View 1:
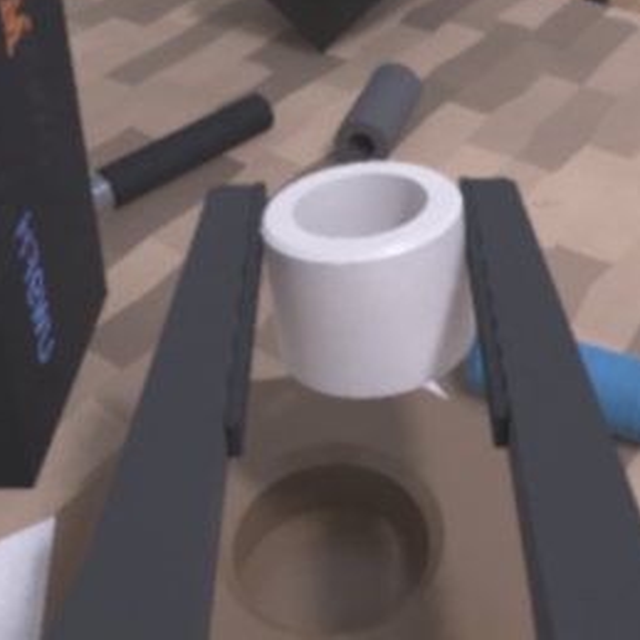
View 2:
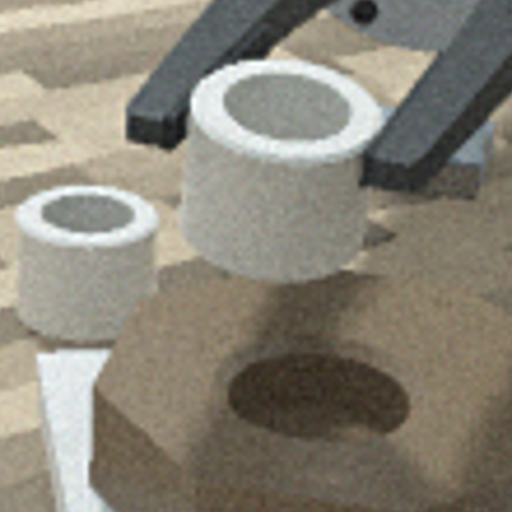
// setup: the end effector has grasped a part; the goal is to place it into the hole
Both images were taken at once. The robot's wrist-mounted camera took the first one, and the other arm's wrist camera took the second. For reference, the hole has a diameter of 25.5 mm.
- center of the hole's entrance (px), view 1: (330, 531)
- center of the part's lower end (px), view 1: (377, 335)
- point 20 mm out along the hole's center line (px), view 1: (325, 418)
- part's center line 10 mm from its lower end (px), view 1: (368, 265)
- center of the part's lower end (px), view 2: (271, 226)
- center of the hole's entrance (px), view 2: (320, 385)
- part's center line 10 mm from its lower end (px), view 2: (280, 161)
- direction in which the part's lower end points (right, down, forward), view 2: [-0.09, 0.80, 0.60]
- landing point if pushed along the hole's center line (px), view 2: (259, 400)
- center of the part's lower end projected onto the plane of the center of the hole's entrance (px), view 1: (380, 484)

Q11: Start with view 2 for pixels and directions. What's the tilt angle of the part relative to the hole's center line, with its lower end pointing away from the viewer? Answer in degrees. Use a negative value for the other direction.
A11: +9.8

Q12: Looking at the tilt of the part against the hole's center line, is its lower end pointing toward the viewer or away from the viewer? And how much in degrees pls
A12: 9.8° away

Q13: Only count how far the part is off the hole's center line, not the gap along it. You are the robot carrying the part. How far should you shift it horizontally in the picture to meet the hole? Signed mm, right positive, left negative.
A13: +8.2 mm

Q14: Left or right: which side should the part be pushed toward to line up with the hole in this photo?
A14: right

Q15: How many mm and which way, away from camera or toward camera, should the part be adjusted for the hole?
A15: 5.2 mm away from the camera.

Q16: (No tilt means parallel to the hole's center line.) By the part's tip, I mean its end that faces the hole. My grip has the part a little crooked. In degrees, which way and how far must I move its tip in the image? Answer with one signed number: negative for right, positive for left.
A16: -3.2°

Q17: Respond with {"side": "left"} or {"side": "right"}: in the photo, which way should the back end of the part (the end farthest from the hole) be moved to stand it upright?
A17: {"side": "left"}
